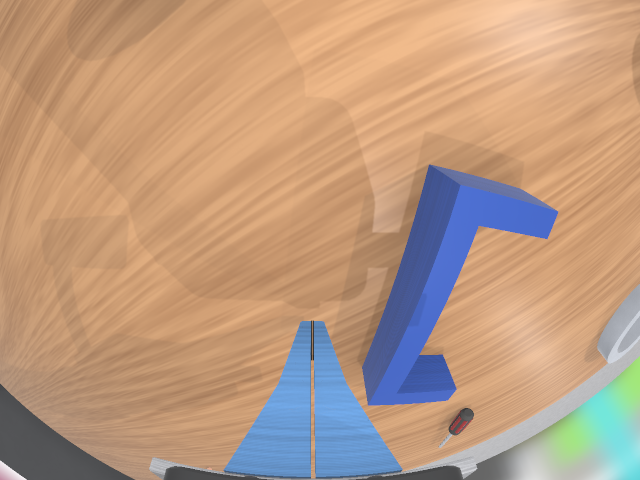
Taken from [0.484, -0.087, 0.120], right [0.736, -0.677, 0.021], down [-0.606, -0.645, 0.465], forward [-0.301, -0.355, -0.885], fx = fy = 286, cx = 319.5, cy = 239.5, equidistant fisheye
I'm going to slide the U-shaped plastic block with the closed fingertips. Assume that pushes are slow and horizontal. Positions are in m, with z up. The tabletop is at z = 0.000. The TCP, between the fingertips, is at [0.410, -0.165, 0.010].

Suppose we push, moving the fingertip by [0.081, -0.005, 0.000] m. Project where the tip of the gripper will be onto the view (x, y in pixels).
[446, 236]

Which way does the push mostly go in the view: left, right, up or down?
right

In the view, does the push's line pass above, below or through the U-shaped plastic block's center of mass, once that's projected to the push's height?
Above it

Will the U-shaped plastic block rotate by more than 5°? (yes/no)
yes
